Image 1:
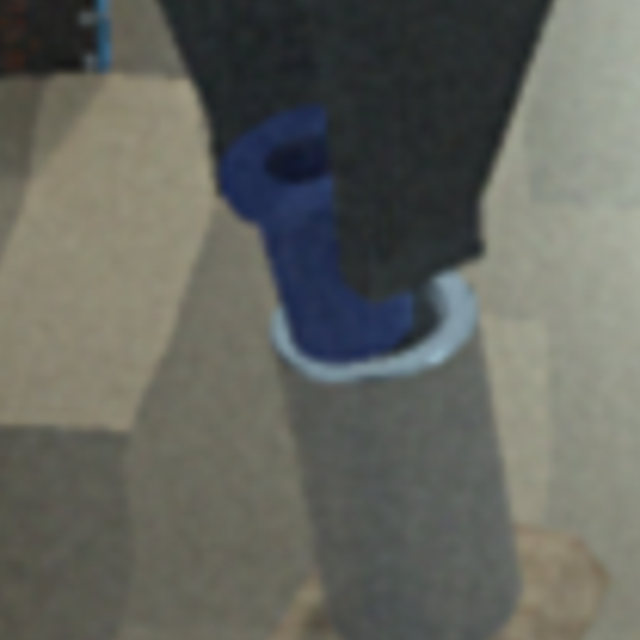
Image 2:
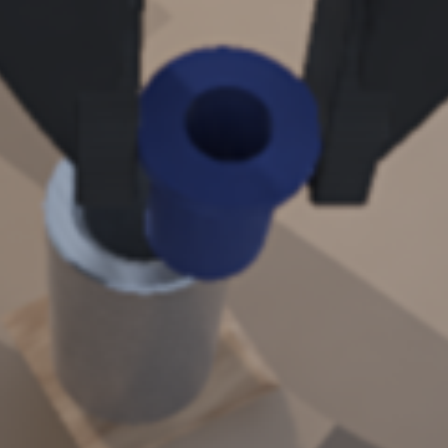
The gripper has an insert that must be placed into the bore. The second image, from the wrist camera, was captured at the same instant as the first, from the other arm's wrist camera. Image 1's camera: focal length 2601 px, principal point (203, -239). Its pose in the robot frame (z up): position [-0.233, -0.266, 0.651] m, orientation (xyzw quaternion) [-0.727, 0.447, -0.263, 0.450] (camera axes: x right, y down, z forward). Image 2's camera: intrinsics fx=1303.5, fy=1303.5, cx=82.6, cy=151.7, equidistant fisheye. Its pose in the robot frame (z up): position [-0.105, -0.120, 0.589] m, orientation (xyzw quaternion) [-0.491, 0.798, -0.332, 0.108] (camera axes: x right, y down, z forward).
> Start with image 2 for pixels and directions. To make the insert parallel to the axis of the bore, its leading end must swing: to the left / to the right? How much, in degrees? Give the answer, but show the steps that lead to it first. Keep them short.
Leading end at (206, 225)
10 mm back along its center line: (217, 177)
If it were straight, that would be at (214, 169)
The difference has a component of 3.2 px to the right
At about 10.61 px/mm, that's 3.2 / 10.61 = 0.3 mm
Its back end leans asin(0.3 / 10) = 2° that way, so its leading end points to the left
Answer: Right, 2 degrees
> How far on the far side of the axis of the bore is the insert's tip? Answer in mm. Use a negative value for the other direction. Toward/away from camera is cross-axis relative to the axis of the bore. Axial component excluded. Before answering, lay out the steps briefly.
Image 2: leading end at (206, 225), bore at (143, 203)
Image 1: leading end at (351, 322), bore at (372, 314)
Let g be the gap along the axis, d the offset away from image 2's camera, and s the offset to the right in image 2
s ≈ 6.7 mm
In image 2 it looks -1.8 mm out along the axis: 0.54 g + 0.84 d - 0.04 s = -1.8
In image 1 it looks -0.4 mm out along the axis: 0.82 g + 0.22 d - 0.52 s = -0.4
Solving: g = 5.1 mm, d = -5.1 mm
Answer: -5.1
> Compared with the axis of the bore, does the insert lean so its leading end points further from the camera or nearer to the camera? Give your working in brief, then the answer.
If it were straight, the insert would be seen about 32° from end-on
It's seen about 27° from end-on
Its back end leans 32 - 27 = 5° nearer to the camera, so its leading end points further from the camera
Answer: Further
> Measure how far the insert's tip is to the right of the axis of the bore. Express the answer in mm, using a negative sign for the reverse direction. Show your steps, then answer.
Leading end at (206, 225), bore at (143, 203)
Gap along the axis ≈ 5.1 mm
Pushed straight in, it lands at (202, 251)
Its miss has a component of 64.2 px to the right
Scale that way ≈ 9.51 px/mm
Offset = 64.2 / 9.51 = 6.8 mm
Answer: 6.8
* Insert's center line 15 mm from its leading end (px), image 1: (316, 198)
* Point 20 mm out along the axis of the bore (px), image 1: (341, 143)
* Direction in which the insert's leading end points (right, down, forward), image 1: [0.24, 0.87, 0.43]
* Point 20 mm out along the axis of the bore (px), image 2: (151, 87)
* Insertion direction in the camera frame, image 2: [0.00, 0.57, 0.82]
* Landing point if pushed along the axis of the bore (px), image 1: (359, 366)
